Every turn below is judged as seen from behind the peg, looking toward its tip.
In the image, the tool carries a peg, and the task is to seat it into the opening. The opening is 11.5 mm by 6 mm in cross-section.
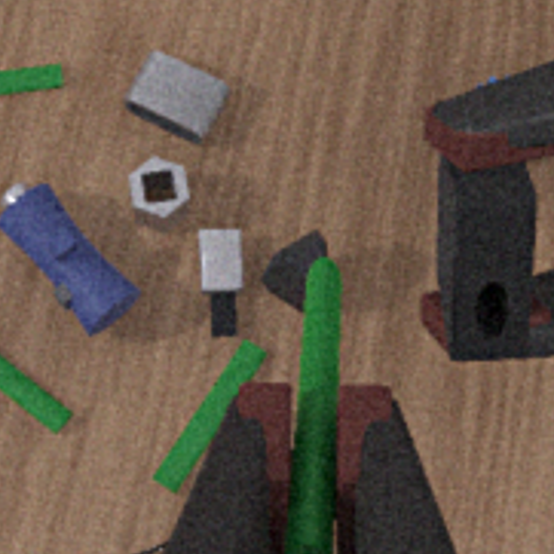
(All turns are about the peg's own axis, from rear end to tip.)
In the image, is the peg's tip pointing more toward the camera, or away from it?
away
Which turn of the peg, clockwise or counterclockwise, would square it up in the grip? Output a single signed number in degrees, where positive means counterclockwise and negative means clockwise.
0
